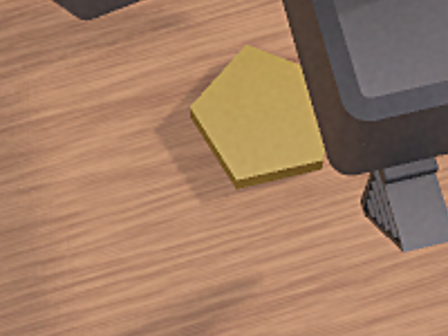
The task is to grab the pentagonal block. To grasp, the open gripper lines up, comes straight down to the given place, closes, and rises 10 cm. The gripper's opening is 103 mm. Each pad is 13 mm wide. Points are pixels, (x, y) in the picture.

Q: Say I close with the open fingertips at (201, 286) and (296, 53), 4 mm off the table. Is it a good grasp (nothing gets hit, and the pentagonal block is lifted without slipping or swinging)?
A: Yes
